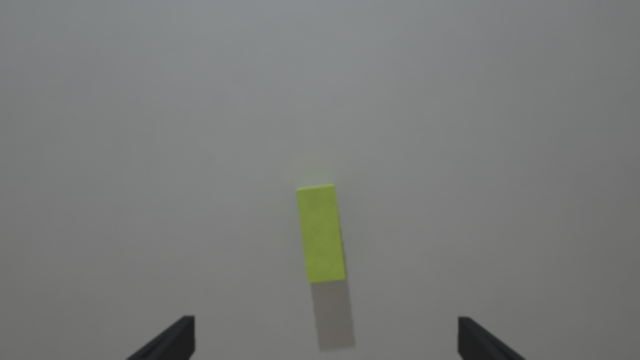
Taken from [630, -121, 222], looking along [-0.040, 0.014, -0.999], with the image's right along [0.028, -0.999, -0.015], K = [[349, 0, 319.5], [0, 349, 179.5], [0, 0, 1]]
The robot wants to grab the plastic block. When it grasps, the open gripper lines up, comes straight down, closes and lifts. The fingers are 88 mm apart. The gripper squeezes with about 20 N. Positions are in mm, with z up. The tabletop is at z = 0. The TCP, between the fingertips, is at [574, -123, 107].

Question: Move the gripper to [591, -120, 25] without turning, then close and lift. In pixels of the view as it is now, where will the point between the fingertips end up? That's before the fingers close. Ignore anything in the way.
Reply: [321, 235]

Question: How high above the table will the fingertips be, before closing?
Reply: 25 mm

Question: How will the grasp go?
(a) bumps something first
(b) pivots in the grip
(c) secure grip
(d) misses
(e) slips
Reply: d

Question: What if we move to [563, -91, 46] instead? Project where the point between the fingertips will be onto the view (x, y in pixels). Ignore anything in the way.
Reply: [263, 295]

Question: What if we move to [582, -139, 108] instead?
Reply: [375, 313]

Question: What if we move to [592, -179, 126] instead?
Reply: [532, 308]

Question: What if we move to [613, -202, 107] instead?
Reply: [570, 223]

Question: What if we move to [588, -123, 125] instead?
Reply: [327, 315]

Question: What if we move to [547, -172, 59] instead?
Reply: [426, 343]

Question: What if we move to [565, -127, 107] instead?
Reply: [337, 358]

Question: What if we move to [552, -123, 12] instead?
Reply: [324, 294]
